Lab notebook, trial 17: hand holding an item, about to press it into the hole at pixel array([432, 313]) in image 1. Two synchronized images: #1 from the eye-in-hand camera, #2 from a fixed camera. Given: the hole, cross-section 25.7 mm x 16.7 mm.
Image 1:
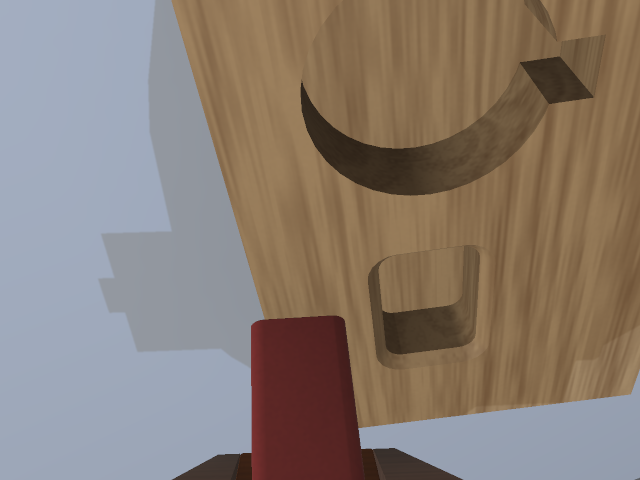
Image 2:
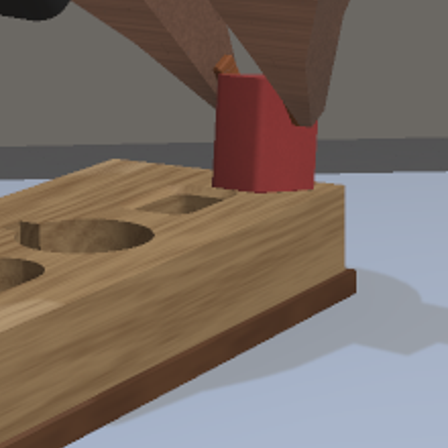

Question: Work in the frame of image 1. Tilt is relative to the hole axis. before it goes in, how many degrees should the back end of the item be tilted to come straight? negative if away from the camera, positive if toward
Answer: +8°
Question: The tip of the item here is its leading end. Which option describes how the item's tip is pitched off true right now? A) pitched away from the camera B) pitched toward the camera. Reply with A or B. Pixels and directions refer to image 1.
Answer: B
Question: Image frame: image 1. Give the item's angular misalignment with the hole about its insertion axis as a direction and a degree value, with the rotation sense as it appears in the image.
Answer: clockwise 8 deg
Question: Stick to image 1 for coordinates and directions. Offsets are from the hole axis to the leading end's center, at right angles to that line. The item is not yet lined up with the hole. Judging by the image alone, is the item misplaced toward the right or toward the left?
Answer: Toward the left
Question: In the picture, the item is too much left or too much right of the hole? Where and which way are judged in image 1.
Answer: Too much left
